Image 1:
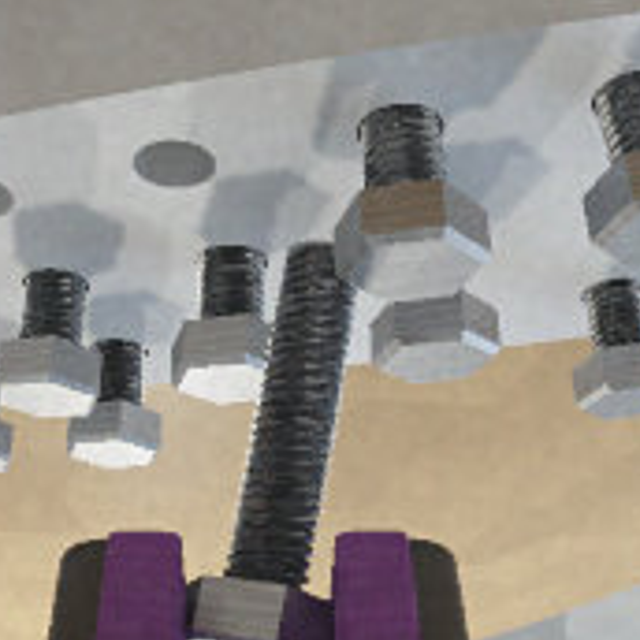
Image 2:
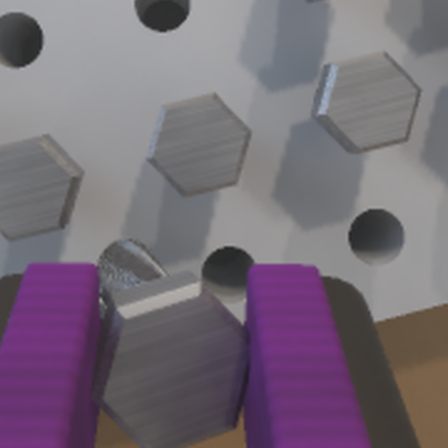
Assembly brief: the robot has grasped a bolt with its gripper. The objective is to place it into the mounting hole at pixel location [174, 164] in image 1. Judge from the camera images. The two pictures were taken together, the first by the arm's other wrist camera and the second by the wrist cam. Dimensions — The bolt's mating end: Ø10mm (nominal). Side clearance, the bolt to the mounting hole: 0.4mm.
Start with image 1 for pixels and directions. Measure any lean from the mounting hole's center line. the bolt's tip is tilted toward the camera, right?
yes

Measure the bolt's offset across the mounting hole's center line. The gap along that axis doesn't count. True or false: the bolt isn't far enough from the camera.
False

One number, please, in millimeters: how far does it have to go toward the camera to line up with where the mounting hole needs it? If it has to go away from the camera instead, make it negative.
+4.0 mm

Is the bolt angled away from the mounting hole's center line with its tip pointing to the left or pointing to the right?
right

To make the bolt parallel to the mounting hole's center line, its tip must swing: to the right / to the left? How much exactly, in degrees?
11 deg left

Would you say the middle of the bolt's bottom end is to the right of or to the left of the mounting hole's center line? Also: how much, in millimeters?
19.1 mm right

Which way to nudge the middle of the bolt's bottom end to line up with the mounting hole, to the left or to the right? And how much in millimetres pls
19.1 mm left
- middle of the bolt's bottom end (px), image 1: (324, 258)
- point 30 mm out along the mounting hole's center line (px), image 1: (163, 384)
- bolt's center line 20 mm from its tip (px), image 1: (298, 407)
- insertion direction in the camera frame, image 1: [0.00, -0.86, 0.51]
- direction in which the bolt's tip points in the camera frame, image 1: [0.18, -0.86, 0.47]
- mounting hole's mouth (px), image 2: (229, 275)
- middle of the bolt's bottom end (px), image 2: (125, 266)
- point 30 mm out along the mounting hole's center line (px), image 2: (246, 329)
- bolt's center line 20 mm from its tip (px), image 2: (140, 296)
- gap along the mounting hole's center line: 11.3 mm
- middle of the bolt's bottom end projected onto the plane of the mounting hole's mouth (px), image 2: (129, 251)
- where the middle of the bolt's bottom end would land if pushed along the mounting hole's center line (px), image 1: (321, 183)

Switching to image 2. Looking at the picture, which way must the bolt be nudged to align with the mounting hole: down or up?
Down

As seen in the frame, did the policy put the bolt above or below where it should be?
Above
